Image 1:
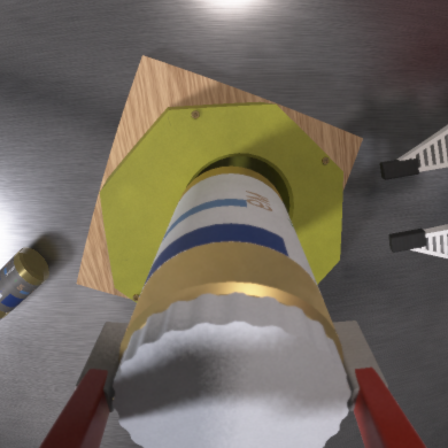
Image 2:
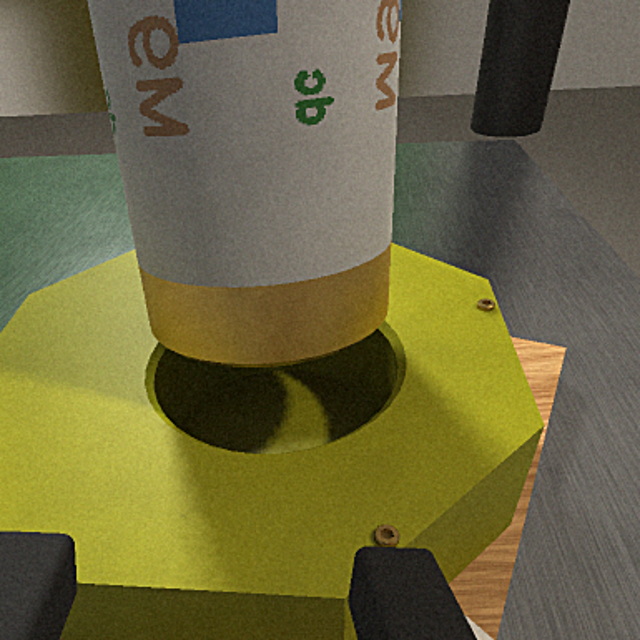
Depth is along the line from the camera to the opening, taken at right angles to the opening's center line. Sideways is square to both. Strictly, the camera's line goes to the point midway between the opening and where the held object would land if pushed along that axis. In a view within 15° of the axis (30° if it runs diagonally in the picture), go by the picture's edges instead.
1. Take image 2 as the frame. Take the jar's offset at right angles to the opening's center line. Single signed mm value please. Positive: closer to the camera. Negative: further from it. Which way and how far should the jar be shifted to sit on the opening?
6.6

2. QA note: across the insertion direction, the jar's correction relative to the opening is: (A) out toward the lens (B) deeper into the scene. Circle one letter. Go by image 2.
A

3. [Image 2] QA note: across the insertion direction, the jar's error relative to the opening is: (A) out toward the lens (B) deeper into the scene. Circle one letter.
B

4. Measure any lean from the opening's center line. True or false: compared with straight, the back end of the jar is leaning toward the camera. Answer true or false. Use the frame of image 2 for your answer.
false

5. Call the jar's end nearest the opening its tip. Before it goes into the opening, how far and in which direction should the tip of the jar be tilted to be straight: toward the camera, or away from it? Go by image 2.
10° away from the camera

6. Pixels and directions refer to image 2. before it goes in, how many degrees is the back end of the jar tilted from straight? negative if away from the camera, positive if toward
-10°
